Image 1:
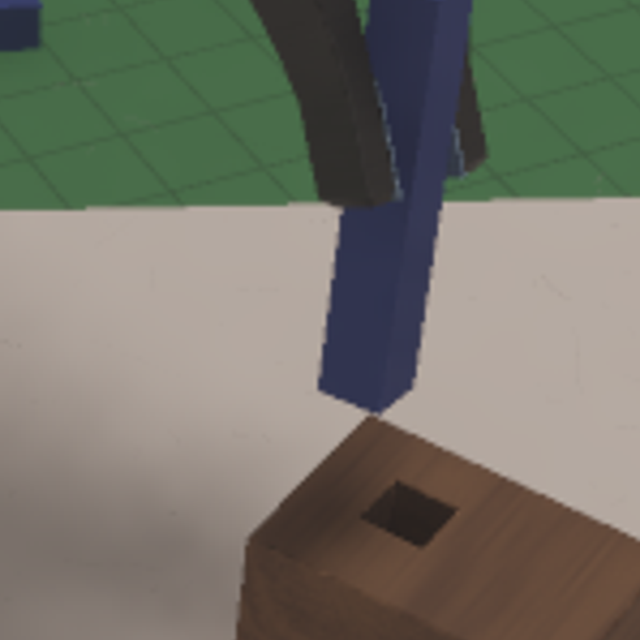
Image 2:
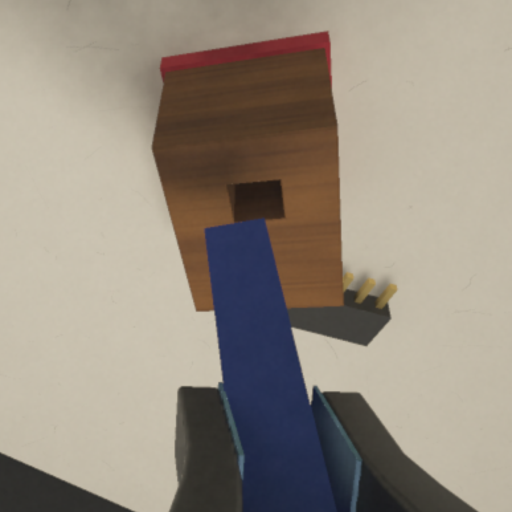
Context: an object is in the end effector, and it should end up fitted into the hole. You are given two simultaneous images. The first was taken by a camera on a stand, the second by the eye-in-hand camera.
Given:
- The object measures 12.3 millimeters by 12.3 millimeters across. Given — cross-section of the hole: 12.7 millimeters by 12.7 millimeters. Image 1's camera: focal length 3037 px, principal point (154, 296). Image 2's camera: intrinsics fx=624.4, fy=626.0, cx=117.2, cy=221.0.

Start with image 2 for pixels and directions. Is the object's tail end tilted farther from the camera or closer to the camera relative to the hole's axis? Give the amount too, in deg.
5° closer
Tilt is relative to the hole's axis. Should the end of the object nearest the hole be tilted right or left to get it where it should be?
right
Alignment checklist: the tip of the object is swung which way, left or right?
left
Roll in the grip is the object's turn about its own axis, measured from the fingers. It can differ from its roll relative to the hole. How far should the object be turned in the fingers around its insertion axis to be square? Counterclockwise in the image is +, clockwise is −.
-15°
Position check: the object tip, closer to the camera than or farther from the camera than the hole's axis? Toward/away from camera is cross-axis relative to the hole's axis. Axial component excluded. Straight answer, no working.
Closer
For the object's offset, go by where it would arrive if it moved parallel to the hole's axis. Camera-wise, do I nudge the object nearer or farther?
farther
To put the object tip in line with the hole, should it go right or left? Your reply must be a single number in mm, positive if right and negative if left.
4.1
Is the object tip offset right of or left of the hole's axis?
Left
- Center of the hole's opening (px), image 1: (409, 513)
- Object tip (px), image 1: (365, 389)
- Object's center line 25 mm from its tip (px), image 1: (383, 261)
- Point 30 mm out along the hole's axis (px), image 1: (430, 381)
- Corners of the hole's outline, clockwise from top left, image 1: (396, 479), (458, 508), (422, 547), (360, 517)
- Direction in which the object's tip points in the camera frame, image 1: [-0.09, 0.87, 0.49]
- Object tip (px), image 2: (237, 245)
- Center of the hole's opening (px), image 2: (256, 202)
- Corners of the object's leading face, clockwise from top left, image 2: (204, 228), (264, 218), (270, 262), (212, 271)
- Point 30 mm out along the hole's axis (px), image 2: (257, 296)
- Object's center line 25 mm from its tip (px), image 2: (254, 337)
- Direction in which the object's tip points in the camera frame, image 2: [0.03, -0.62, 0.78]
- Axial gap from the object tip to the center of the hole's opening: 24.8 mm
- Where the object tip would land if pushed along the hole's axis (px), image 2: (239, 170)
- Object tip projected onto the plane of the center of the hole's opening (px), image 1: (350, 497)
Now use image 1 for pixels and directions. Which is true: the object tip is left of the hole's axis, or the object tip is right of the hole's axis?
Left
